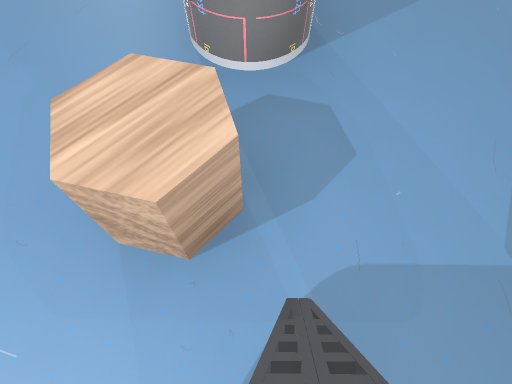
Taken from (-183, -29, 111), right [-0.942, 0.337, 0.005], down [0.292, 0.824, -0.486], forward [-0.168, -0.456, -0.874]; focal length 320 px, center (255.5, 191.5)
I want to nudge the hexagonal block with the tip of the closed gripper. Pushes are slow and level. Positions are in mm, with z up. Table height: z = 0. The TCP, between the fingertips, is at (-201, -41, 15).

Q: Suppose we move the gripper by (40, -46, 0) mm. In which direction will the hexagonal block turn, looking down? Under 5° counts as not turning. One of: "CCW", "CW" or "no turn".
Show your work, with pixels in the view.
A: The push goes from (298, 304) to (133, 209).
In the view, it goes mostly left.
The center of mass is at (162, 163). Projected to the push's height, it's at (167, 175).
The push's line passes below the center of mass.
Pushing left, below the center of mass, turns it clockwise.
Answer: CW
